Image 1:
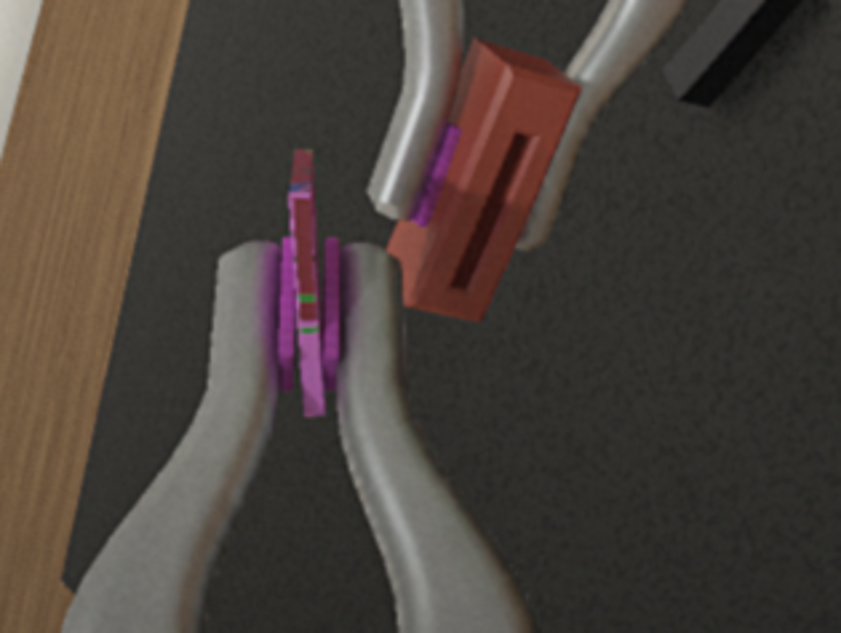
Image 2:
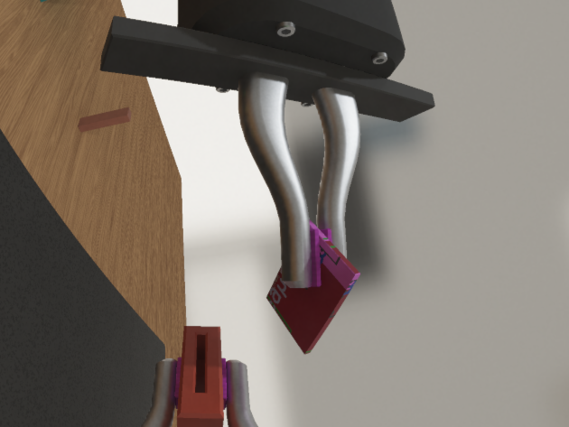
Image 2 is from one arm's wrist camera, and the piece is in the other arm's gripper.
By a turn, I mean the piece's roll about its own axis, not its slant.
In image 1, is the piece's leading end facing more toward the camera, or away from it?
away
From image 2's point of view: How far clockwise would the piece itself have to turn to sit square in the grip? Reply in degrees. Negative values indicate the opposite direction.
+4.5
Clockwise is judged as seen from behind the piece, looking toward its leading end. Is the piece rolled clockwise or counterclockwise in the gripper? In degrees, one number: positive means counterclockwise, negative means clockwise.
+4.5
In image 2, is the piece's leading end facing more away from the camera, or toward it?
away
